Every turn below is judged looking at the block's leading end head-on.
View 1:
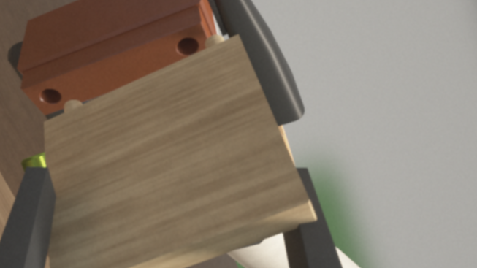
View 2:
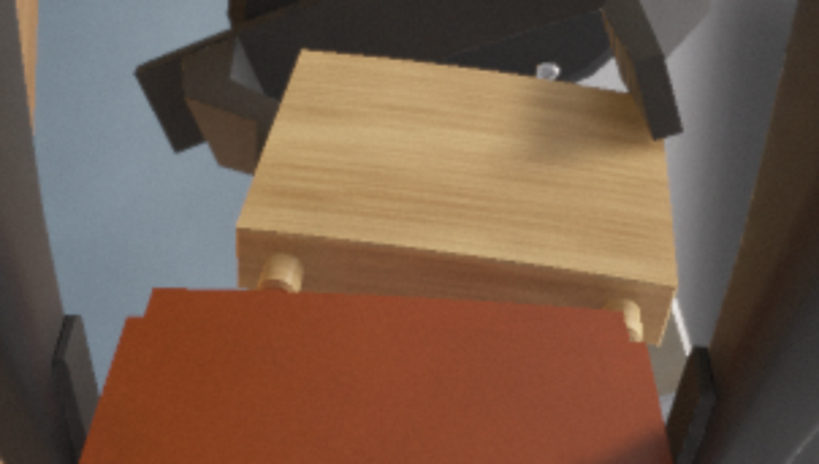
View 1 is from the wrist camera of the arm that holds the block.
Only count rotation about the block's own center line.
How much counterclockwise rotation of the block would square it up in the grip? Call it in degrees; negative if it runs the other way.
+23
